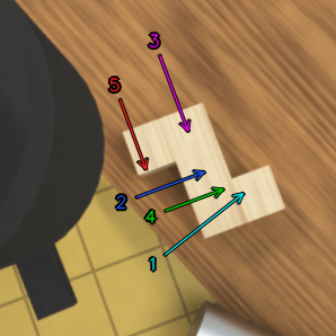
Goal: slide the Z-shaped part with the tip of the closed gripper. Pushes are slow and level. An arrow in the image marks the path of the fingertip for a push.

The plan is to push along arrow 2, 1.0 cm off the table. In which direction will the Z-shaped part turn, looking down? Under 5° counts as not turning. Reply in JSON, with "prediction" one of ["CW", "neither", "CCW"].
{"prediction": "neither"}
